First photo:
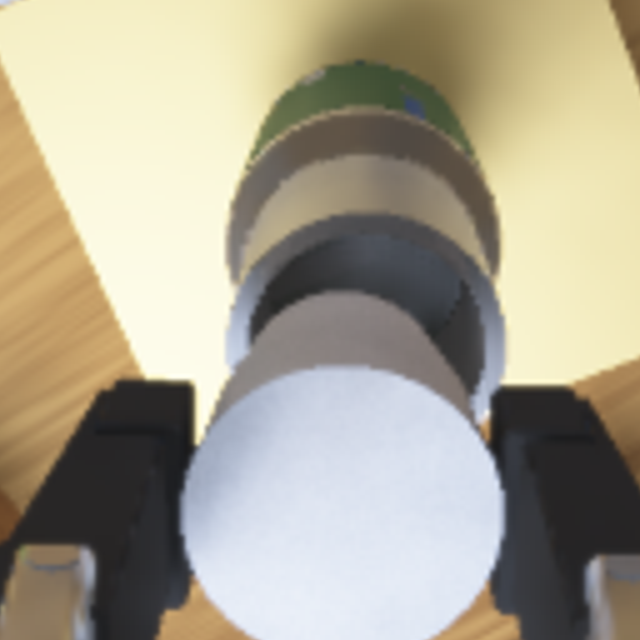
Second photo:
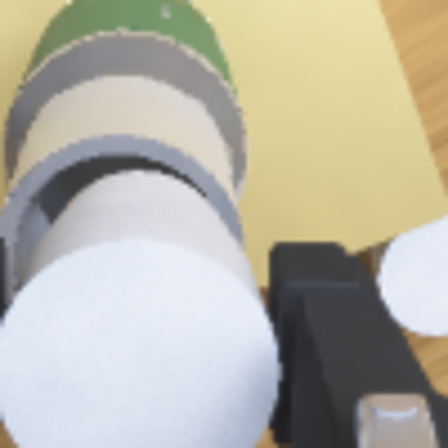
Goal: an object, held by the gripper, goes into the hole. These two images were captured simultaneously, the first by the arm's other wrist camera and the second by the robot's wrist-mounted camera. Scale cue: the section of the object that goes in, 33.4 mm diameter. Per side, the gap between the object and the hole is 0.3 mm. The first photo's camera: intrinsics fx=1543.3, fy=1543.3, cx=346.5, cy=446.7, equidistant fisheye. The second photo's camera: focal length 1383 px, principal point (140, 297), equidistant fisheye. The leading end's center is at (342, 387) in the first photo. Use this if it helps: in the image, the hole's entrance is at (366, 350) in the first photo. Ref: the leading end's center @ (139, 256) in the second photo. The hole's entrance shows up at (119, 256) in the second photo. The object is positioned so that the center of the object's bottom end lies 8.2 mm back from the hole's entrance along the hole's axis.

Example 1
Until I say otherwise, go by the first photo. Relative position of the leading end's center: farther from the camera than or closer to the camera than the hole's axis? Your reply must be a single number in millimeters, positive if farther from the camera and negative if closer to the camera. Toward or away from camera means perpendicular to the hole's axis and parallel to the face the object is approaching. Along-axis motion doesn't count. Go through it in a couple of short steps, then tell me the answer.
The first photo: leading end at (342, 387), hole at (366, 350)
The second photo: leading end at (139, 256), hole at (119, 256)
Let g be the gap along the axis, d the offset away from the first photo's camera, and s the offset to the right in the first photo
s ≈ -3.3 mm
In the first photo it looks 5.0 mm out along the axis: 0.29 g + 0.96 d + 0.02 s = 5.0
In the second photo it looks -0.2 mm out along the axis: 0.32 g - 0.94 d + 0.06 s = -0.2
Solving: g = 8.2 mm, d = 2.8 mm
=> 2.8

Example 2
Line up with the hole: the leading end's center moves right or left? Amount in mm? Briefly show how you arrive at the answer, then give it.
Leading end at (342, 387), hole at (366, 350)
Gap along the axis ≈ 8.2 mm
Pushed straight in, it lands at (343, 369)
Its miss has a component of 23.3 px left
Scale that way ≈ 7.03 px/mm
Offset = 23.3 / 7.03 = 3.3 mm
=> right, 3.3 mm
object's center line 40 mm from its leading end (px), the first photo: (342, 499)
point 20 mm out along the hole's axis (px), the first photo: (367, 395)
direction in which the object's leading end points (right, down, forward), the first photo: [0.00, -0.35, 0.94]
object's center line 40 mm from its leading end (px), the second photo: (136, 358)
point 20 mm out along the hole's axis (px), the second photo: (116, 301)
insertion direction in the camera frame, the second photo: [0.00, -0.35, 0.94]
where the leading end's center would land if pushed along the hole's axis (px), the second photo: (139, 240)

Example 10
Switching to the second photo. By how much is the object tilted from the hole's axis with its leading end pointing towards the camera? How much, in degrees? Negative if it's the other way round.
0
